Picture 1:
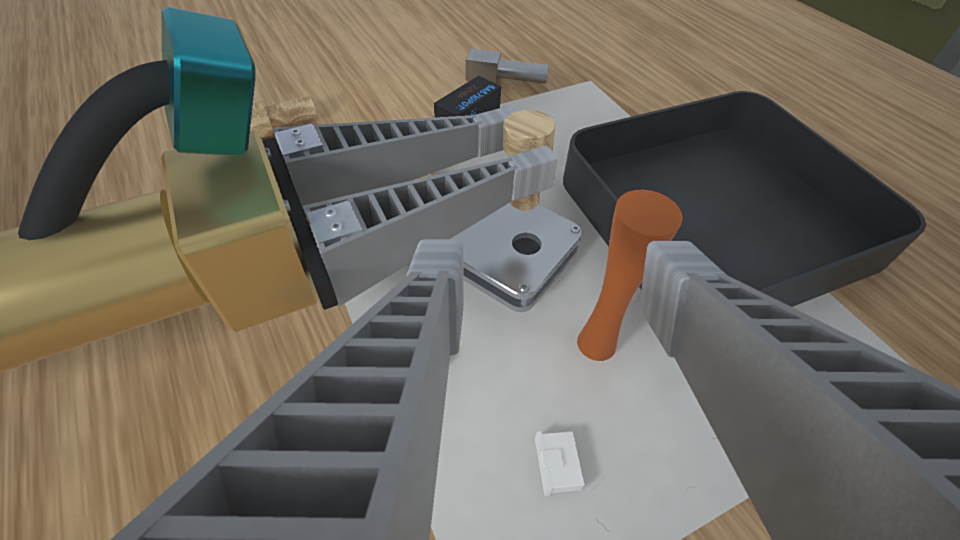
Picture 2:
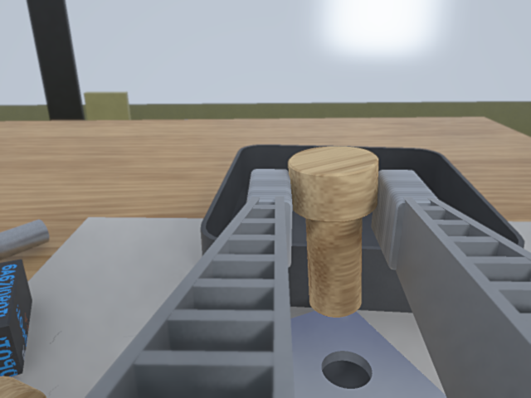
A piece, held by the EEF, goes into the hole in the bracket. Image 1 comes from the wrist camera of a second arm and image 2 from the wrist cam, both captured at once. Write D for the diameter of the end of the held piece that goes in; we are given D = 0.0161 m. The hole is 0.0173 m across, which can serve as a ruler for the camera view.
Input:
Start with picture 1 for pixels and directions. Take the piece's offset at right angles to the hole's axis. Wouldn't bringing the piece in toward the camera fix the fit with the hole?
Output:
Yes

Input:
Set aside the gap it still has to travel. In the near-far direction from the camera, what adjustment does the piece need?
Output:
Move it nearer the camera.

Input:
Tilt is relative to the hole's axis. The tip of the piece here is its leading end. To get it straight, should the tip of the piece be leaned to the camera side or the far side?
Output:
Lean it 3° to the far side.

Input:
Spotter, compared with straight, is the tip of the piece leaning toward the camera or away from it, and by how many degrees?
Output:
Toward the camera, 3°

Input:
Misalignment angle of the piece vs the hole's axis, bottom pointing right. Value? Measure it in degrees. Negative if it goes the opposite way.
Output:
+3

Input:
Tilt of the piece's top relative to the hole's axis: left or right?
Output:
left

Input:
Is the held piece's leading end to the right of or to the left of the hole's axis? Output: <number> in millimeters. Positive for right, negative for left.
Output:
-4
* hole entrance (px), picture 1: [526, 243]
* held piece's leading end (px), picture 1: [524, 201]
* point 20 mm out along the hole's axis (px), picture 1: [530, 219]
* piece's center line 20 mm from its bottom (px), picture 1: [526, 171]
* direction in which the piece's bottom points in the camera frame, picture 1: [0.01, 0.68, 0.73]
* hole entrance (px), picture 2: [346, 368]
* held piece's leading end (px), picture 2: [335, 302]
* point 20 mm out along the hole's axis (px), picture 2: [350, 321]
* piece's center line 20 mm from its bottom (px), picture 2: [334, 247]
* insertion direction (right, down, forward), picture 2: [0.00, 0.92, 0.39]
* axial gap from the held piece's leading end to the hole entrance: 29 mm
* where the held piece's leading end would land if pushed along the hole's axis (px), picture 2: [330, 371]
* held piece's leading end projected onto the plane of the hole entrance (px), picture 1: [519, 237]
